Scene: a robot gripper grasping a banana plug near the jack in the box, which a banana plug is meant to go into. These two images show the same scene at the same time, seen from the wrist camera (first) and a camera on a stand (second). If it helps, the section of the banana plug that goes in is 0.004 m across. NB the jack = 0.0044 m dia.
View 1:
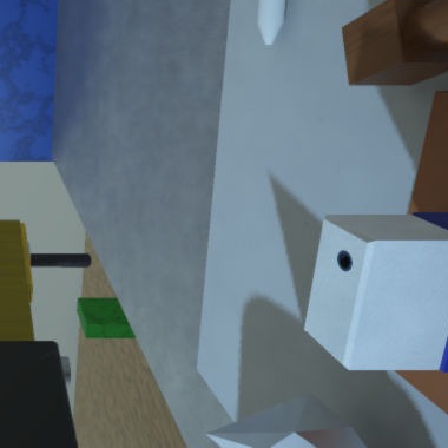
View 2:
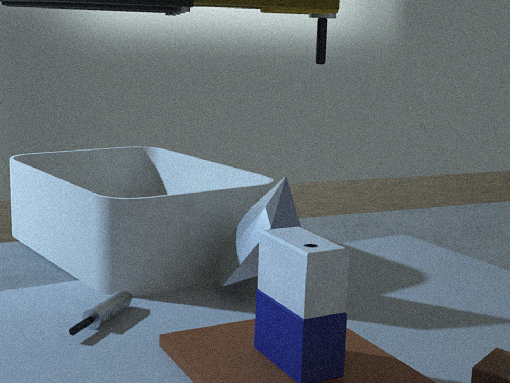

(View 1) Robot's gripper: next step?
It's lined up and straight, so guide it straight in.
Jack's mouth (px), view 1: [344, 260]
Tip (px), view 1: [90, 260]
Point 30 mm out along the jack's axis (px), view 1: [242, 260]
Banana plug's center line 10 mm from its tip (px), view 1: [56, 260]
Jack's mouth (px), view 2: [311, 245]
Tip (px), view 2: [320, 64]
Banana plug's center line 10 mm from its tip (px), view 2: [321, 38]
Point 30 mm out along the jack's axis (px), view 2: [314, 174]
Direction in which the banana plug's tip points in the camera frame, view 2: [-0.03, 0.98, 0.21]
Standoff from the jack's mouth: 74.5 mm
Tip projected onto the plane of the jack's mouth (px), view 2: [311, 245]
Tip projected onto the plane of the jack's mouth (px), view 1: [344, 260]
